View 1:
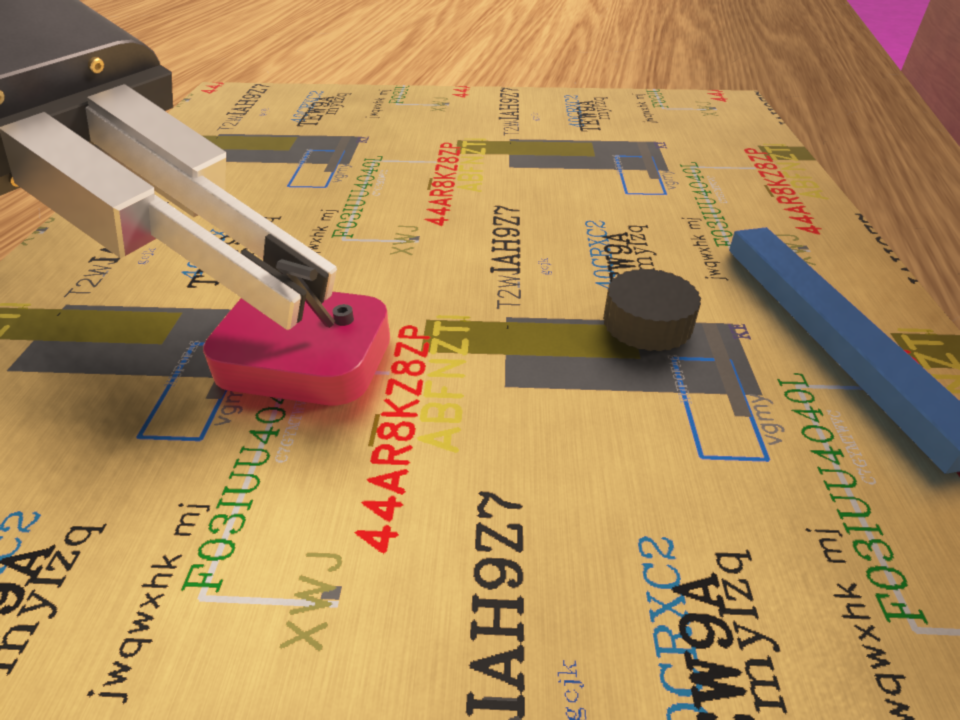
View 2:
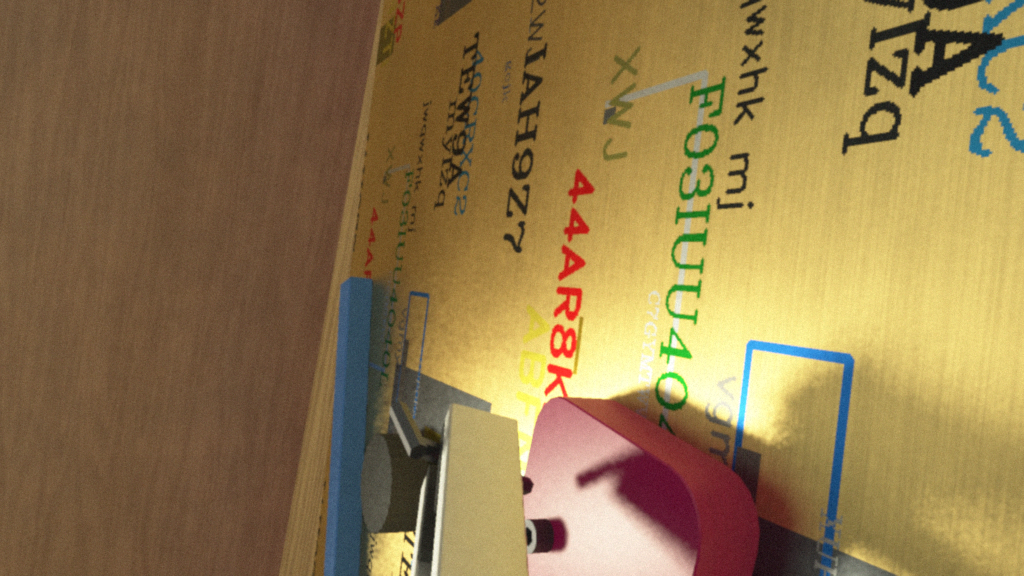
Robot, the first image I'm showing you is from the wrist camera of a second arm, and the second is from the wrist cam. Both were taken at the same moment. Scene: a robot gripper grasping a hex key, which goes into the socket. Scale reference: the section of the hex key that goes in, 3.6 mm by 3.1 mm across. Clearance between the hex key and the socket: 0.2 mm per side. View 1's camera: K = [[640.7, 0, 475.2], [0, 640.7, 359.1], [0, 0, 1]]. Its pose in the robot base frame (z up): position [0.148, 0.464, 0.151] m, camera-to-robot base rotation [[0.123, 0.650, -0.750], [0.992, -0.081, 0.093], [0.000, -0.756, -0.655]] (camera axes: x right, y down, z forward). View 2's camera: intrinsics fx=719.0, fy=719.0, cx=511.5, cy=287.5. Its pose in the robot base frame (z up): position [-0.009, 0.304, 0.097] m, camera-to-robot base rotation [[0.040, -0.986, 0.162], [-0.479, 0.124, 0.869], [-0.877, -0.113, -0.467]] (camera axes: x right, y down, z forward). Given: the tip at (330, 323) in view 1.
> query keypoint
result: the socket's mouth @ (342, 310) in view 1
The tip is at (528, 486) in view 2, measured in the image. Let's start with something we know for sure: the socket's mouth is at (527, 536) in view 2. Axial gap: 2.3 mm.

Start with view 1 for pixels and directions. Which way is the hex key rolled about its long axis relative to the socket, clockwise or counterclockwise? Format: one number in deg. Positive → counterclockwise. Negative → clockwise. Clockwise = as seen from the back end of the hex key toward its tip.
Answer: -17
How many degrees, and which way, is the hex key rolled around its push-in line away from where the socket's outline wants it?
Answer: 17° clockwise.
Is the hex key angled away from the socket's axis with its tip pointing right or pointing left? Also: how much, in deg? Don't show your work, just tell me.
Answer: Right, 18 degrees
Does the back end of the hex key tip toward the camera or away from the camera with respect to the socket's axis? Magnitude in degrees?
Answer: Toward, 14 degrees
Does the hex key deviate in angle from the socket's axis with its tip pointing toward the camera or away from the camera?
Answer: Away
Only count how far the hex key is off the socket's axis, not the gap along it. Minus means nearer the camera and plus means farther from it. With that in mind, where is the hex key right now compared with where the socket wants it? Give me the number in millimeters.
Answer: -9.9 mm
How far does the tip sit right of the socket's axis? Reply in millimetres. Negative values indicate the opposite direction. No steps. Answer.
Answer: -4.8
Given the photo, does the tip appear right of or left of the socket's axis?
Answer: Left
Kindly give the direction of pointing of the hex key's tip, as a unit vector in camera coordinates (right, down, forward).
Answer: [0.23, 0.49, 0.84]
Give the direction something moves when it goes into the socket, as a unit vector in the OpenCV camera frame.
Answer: [0.00, 0.76, 0.66]
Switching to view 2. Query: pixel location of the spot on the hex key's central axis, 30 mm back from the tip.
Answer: (419, 446)
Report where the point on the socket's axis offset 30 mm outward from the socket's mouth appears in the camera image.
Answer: (391, 544)
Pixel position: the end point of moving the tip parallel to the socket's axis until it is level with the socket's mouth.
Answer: (537, 486)
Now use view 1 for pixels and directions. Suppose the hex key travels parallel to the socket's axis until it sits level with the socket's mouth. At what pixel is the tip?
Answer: (331, 329)
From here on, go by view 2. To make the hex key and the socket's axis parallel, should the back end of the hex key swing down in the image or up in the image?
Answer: Down
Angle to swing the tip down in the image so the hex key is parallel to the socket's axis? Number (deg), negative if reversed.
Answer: -13
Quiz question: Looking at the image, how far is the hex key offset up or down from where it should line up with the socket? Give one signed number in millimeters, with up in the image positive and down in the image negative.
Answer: +9.8 mm
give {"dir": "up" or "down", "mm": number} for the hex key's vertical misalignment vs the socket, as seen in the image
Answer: {"dir": "up", "mm": 9.8}
